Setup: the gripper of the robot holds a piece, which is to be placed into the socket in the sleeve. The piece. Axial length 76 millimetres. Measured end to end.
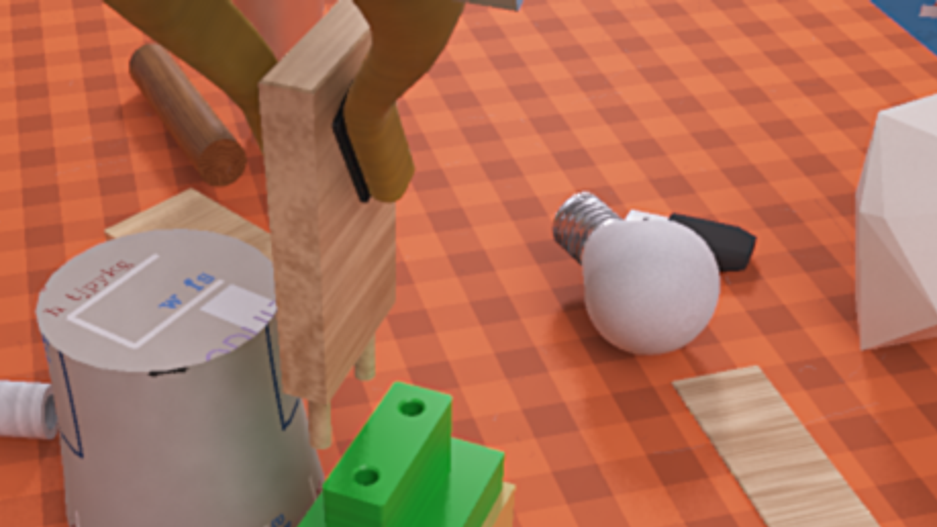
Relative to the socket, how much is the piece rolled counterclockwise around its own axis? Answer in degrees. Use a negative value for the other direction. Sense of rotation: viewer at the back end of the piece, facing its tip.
2
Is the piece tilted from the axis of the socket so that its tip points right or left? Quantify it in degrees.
left, 1°
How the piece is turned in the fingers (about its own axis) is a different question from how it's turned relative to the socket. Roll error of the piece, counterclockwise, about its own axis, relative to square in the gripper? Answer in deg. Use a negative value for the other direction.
4
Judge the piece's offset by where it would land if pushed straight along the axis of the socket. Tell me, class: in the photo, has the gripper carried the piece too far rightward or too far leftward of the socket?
It has carried it too far leftward.
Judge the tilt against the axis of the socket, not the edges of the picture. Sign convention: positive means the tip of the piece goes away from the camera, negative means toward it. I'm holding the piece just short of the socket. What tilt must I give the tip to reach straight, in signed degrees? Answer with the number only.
-2
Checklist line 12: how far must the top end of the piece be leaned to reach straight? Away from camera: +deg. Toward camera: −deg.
2°
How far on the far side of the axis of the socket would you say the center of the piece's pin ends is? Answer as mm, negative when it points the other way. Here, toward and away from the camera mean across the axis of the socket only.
6.9
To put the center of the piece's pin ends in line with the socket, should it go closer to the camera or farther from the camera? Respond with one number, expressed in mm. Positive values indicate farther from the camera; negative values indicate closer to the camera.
-6.9
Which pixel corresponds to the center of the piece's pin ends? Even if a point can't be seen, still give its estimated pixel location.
(343, 409)
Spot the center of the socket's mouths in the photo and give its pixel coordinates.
(389, 440)
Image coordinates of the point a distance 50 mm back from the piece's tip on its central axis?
(336, 186)
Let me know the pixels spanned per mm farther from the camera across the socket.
3.4
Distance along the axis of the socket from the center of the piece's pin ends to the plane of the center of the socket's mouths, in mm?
2.6 mm
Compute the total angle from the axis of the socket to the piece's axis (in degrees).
2°
